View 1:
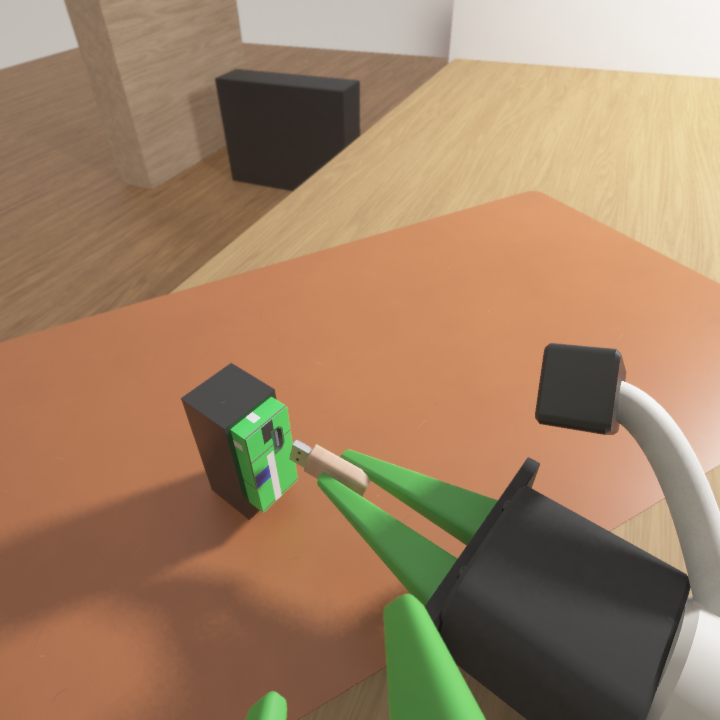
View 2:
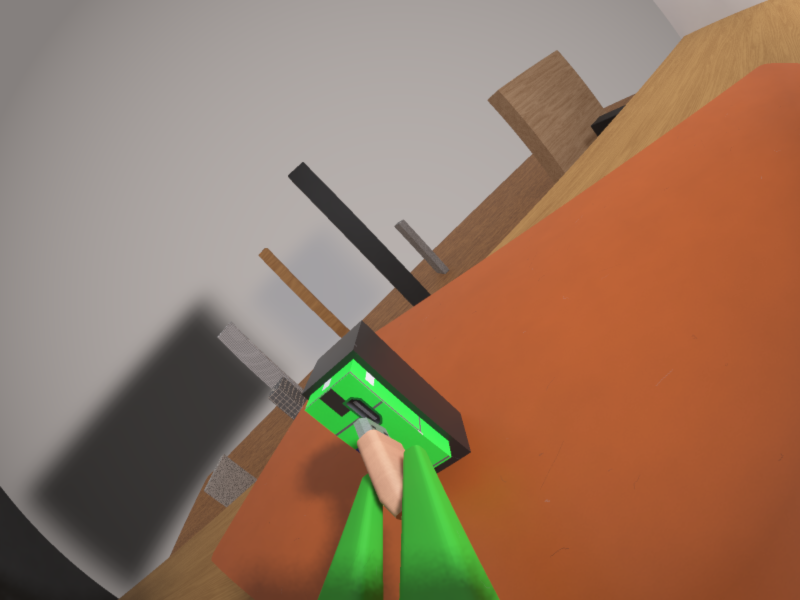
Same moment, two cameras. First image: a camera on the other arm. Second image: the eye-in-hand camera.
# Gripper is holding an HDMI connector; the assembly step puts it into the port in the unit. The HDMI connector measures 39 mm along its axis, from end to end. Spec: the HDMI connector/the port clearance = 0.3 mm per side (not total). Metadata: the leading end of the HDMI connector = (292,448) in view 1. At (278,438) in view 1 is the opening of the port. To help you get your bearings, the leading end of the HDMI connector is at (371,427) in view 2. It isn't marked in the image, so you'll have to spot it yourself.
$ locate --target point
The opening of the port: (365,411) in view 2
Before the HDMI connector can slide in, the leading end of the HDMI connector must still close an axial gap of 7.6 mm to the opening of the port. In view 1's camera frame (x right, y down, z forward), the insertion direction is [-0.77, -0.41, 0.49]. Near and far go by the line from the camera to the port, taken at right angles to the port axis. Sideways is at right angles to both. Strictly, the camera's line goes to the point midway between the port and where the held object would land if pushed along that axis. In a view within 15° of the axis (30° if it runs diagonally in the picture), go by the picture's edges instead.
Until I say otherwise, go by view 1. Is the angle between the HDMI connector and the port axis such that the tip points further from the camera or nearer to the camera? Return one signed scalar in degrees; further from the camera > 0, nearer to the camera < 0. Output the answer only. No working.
-20

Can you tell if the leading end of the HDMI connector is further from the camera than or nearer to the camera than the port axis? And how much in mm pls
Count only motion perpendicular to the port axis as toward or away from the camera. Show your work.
View 1: tip at (292,448), port at (278,438)
View 2: tip at (371,427), port at (365,411)
Let g be the gap along the axis, d the offset away from view 1's camera, and s the offset downward in view 1
s ≈ -0.2 mm
In view 1 it looks 8.1 mm out along the axis: 0.86 g + 0.52 d = 8.1
In view 2 it looks 3.1 mm across the axis (right is positive): 0.99 d - 0.17 s = 3.1
Solving: g = 7.5 mm, d = 3.1 mm
Answer: 3.1 mm further

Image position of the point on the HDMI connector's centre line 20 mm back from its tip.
(330,469)

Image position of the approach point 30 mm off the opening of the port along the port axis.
(326,471)

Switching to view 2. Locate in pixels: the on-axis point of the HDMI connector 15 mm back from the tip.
(385,456)

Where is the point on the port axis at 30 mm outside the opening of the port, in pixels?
(356,471)

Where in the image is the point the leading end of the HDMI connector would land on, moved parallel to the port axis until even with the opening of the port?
(373,413)

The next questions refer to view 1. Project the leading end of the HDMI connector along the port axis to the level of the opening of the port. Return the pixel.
(281,440)

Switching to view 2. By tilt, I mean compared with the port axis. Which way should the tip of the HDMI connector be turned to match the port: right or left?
Right

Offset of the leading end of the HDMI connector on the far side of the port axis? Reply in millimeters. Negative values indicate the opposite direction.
+0.4
